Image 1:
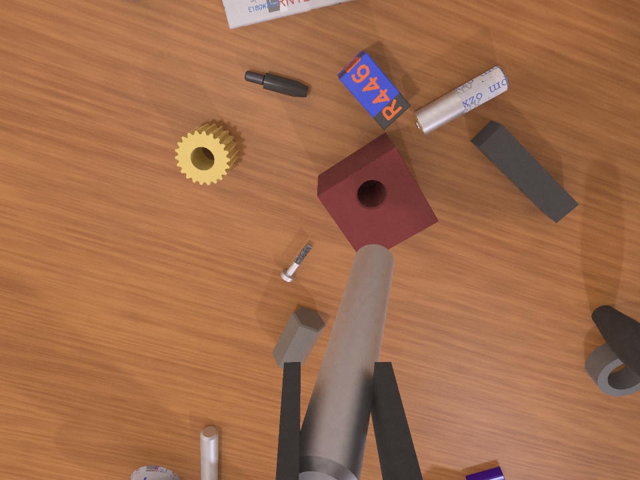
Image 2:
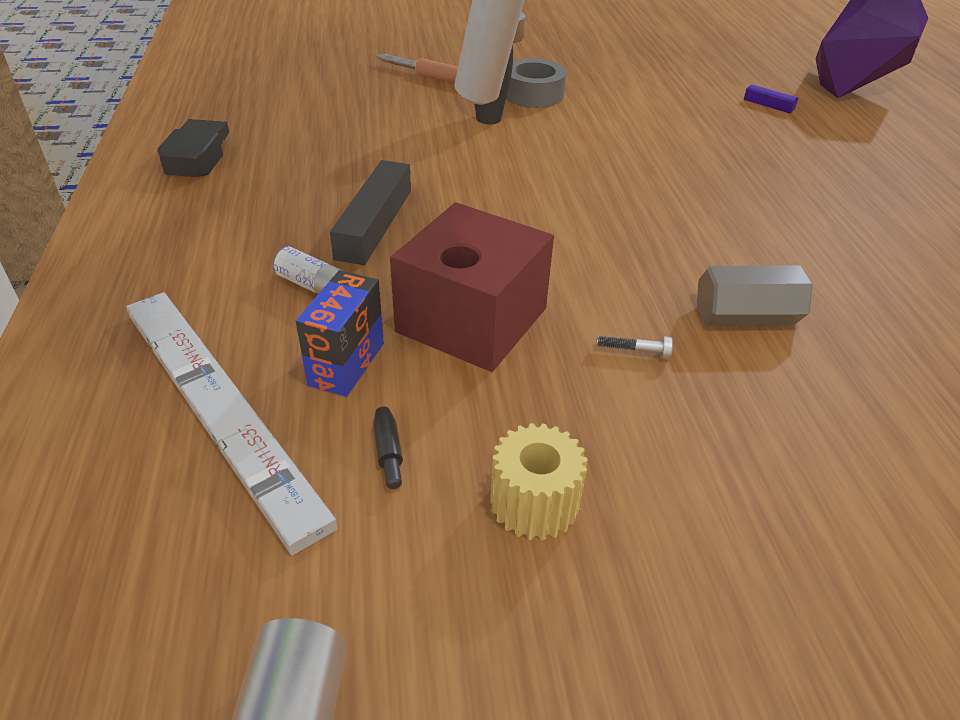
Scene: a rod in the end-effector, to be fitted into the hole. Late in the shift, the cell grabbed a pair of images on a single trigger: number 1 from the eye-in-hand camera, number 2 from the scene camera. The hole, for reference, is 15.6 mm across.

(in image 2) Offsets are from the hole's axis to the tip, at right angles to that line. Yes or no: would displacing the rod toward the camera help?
No
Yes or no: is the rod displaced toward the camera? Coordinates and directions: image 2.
Yes
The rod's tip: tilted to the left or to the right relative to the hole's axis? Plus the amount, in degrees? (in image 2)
left, 11°
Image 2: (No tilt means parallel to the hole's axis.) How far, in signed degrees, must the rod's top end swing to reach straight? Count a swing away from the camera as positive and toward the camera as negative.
+10°
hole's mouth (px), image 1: x=372, y=194
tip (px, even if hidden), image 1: x=375, y=258
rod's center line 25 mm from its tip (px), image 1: x=365, y=298
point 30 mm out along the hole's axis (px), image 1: x=378, y=215
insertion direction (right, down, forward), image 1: [0.01, -0.44, 0.90]
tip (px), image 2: x=475, y=94
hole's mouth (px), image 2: x=459, y=255
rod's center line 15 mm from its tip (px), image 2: x=485, y=53
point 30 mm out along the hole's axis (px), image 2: x=460, y=188
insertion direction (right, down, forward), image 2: [-0.03, 0.74, 0.68]
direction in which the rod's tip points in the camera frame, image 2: [-0.21, 0.60, 0.77]
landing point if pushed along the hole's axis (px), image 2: x=471, y=261
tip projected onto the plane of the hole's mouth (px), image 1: x=361, y=199
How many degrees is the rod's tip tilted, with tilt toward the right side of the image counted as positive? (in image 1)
14°
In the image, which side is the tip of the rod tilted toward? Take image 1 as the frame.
Right
